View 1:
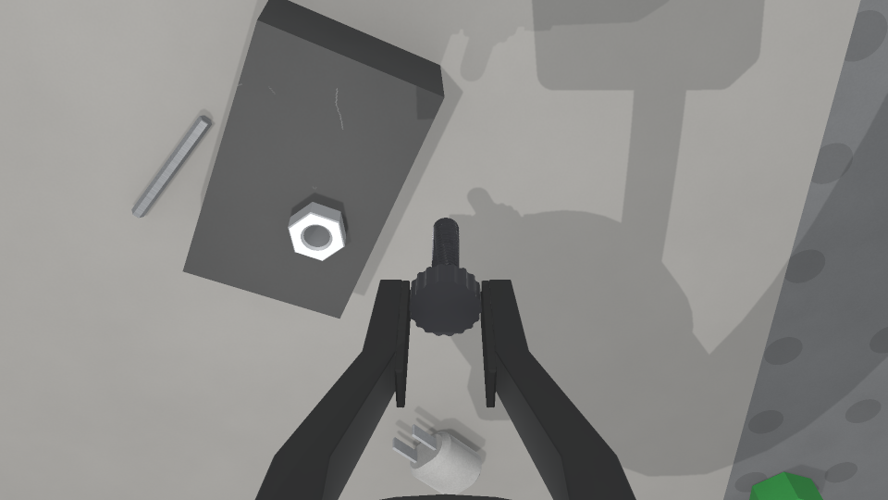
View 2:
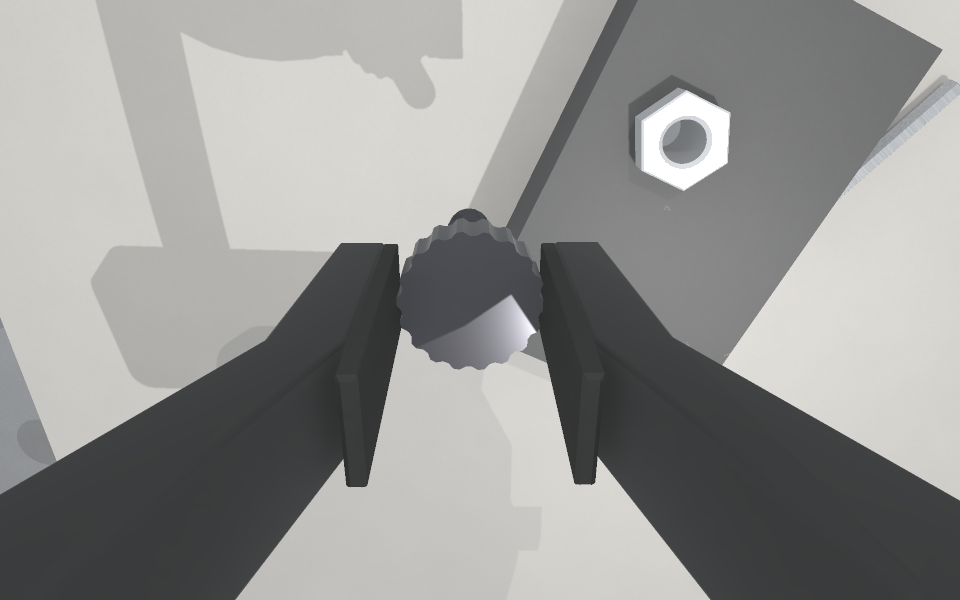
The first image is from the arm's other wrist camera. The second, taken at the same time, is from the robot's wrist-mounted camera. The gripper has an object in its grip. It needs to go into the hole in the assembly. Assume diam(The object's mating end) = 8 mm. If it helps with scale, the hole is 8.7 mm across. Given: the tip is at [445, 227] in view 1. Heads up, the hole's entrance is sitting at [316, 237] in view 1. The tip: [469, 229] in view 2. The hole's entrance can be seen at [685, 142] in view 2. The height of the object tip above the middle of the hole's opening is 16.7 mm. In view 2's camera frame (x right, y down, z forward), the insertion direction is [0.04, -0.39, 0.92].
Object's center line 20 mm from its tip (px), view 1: [445, 268]
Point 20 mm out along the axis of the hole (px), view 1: [310, 273]
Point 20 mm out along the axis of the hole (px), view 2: [716, 161]
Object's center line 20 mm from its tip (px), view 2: [469, 262]
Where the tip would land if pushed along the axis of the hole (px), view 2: [473, 206]
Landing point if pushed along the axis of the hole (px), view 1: [443, 199]
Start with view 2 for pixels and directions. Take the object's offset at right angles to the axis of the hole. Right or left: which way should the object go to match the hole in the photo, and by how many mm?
Right, 42 mm
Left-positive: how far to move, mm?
-42 mm
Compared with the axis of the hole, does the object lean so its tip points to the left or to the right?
Left
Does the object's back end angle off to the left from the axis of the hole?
No
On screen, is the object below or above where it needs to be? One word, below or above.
below
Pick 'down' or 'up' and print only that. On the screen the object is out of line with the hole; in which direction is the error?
down
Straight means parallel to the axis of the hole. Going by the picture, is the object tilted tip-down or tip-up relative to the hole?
tip-down
